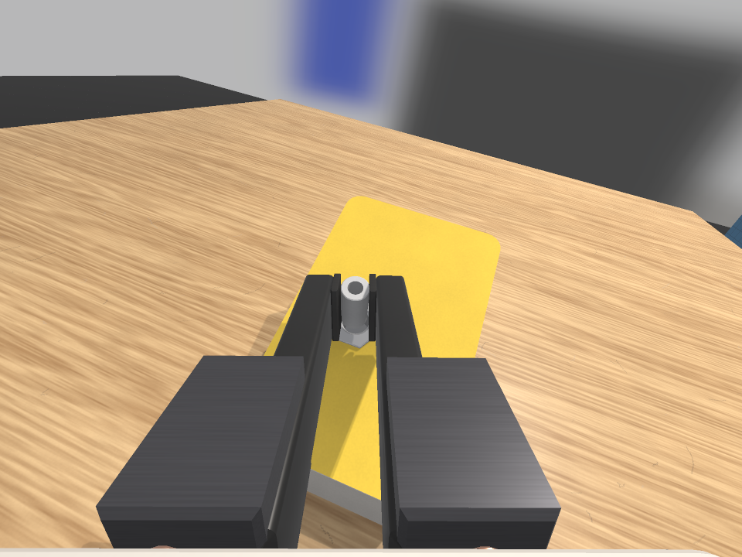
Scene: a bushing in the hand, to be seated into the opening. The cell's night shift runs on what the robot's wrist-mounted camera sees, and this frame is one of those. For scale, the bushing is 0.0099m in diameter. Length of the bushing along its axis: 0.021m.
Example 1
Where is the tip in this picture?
[353, 316]
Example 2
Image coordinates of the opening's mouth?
[355, 319]
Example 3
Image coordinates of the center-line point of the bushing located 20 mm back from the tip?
[355, 289]
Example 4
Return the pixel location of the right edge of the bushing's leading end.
[366, 316]
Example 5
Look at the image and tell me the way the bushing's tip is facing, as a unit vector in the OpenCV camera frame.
[-0.07, 0.56, 0.83]
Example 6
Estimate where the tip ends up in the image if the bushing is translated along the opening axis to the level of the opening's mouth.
[354, 321]
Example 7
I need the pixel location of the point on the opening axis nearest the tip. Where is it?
[355, 315]
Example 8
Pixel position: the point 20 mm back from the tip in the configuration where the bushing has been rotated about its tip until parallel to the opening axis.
[352, 293]
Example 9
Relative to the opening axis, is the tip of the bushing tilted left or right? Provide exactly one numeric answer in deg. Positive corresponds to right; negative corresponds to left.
-3
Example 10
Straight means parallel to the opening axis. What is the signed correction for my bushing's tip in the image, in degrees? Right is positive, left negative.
3°
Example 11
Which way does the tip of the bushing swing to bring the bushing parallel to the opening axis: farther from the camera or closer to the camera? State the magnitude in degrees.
farther, 5 degrees
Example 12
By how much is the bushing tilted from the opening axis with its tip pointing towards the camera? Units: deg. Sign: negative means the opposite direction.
5
